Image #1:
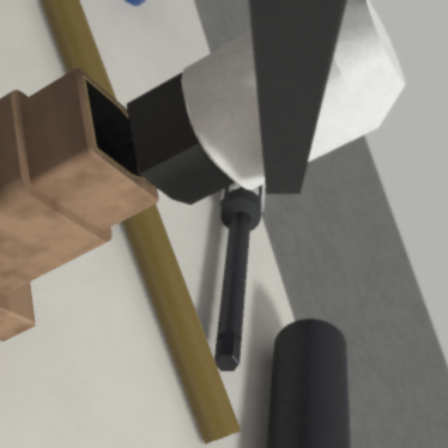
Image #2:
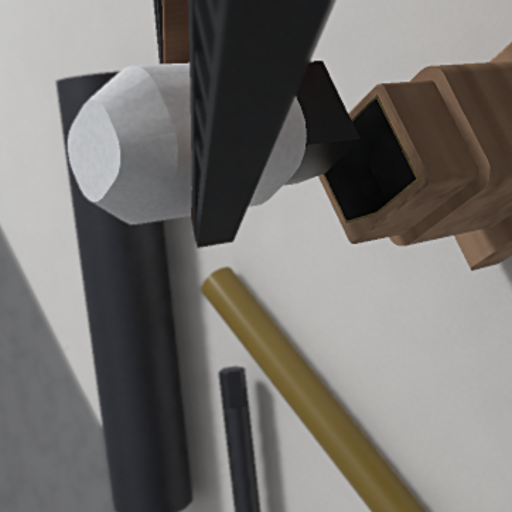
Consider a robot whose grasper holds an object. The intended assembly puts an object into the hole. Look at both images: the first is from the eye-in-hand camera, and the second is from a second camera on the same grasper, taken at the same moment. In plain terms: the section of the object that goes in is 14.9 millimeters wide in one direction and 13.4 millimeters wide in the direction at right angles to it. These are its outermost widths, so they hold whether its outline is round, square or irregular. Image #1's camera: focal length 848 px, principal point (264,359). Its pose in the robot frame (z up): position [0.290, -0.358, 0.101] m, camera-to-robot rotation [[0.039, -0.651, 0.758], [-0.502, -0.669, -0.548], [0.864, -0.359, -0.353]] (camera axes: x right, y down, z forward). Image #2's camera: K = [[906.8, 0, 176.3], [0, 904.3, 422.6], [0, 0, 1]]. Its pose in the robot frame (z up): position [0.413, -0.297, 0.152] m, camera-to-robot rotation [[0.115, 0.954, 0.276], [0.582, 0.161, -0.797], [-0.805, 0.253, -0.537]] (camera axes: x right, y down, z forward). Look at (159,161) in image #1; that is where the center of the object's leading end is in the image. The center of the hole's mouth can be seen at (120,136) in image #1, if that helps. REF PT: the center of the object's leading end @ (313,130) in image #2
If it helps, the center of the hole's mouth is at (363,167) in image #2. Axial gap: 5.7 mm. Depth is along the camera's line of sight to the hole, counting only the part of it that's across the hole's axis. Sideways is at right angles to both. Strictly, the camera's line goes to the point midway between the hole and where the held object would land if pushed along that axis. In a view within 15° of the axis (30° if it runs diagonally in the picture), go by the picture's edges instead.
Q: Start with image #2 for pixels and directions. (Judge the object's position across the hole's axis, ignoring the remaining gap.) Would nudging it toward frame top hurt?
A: Yes
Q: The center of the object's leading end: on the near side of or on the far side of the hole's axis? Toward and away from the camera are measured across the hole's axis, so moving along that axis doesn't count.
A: Far side
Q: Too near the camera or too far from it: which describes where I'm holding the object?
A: Too far from it.
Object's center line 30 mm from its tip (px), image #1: (328,72)
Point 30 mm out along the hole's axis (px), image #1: (280,46)
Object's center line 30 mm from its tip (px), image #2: (151,146)
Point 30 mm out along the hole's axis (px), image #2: (210,190)
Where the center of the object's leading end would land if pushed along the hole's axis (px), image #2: (339,127)
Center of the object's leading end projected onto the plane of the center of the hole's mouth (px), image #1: (130,177)
